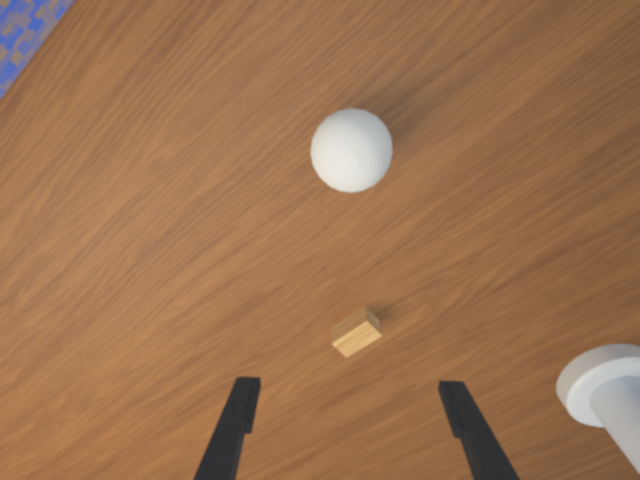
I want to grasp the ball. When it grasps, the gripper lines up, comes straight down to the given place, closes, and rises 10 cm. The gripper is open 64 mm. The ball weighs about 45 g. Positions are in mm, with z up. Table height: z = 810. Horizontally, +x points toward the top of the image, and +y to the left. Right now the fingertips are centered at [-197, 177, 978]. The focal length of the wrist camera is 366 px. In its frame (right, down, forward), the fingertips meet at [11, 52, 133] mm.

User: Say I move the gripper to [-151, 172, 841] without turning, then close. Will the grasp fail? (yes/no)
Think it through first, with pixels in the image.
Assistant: Open fingertips: [297, 160] and [397, 162]
Their height above the table: 31 mm
Way in: clear.
The fingers overlap it by 21 mm from their tips.
Width at the pads: 48 mm
Once gripped, the pads press on it about 15° from head-on.
Weight: about 45 g
Center of mass: [351, 151], 6 mm horizontally from the middle of where it's gripped
The pads can hold that.
Answer: no

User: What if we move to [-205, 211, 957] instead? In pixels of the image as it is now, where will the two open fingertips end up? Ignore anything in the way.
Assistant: [191, 354] and [341, 357]

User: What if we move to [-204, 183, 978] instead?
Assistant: [247, 393] and [420, 397]
